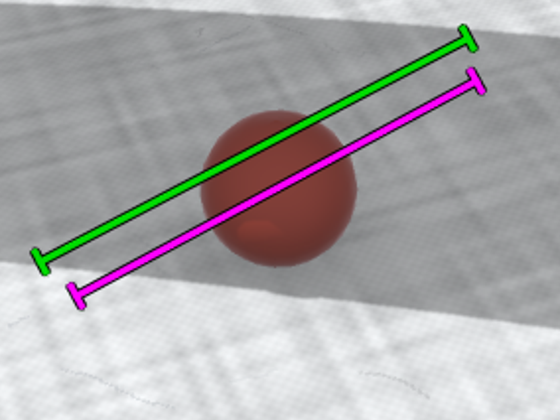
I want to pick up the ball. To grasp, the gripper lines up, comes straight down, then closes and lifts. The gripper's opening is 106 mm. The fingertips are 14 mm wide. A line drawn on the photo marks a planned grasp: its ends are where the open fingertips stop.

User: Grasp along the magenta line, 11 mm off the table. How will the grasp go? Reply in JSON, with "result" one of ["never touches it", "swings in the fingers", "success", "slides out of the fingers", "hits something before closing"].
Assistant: {"result": "success"}
